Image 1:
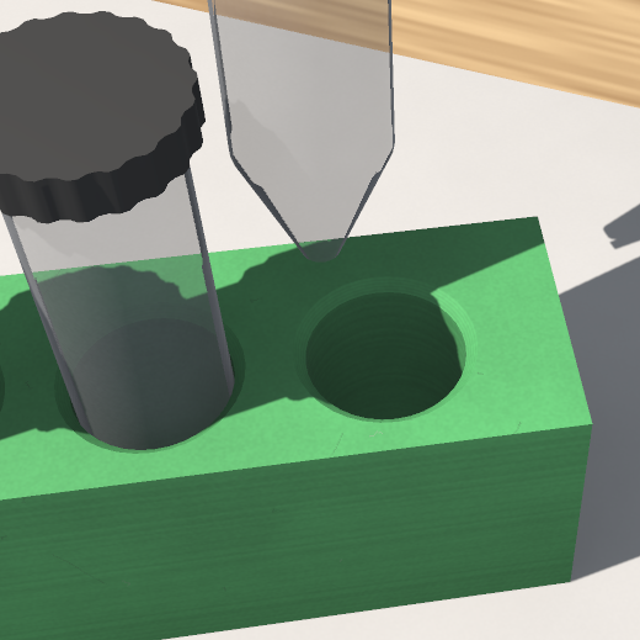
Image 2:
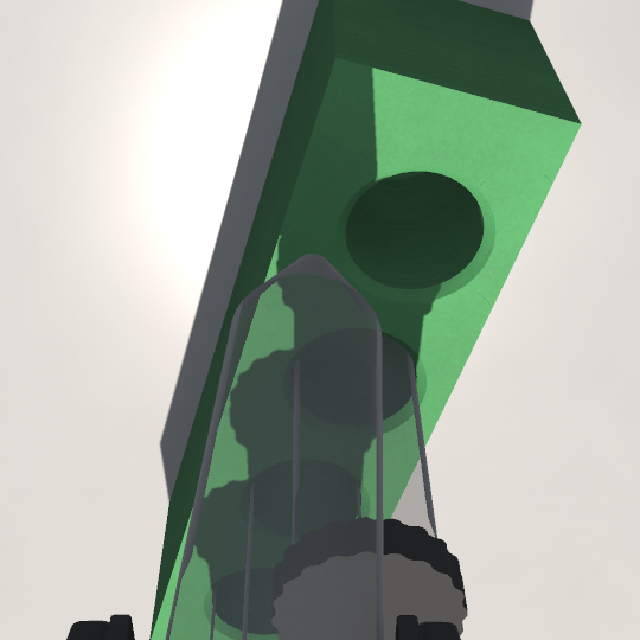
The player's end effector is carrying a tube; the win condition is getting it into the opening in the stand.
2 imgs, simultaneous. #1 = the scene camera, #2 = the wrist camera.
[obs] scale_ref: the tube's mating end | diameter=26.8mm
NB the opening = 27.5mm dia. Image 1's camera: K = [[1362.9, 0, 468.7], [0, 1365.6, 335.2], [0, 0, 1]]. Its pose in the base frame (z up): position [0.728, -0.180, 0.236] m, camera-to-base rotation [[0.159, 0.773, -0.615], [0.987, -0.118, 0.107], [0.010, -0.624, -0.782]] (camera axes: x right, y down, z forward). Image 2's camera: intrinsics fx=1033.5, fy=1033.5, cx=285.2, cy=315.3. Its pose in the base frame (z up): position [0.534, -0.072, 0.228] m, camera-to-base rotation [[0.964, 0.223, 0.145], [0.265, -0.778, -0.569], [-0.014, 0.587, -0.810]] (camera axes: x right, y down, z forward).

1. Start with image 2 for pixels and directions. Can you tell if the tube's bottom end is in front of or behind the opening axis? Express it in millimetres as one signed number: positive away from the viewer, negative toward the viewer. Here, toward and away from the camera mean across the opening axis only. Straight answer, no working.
+1
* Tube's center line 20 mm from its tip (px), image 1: (313, 160)
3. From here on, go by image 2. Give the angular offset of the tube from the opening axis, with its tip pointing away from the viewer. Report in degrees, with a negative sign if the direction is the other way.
+3
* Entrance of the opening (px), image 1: (385, 346)
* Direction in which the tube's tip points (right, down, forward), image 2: [0.07, -0.55, 0.83]
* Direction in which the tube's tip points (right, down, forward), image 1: [-0.02, 0.68, 0.74]
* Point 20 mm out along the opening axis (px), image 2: (424, 295)
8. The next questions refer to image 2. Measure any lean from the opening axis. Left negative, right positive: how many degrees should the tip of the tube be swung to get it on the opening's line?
-3°
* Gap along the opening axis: 6 mm
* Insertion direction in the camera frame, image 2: [0.01, -0.59, 0.81]
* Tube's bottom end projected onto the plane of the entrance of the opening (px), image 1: (323, 270)
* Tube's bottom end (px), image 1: (321, 248)
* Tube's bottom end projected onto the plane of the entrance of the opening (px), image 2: (312, 252)
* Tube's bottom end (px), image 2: (312, 268)
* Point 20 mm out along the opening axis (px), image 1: (380, 268)
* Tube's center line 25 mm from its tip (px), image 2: (305, 342)
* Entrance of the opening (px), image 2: (415, 237)
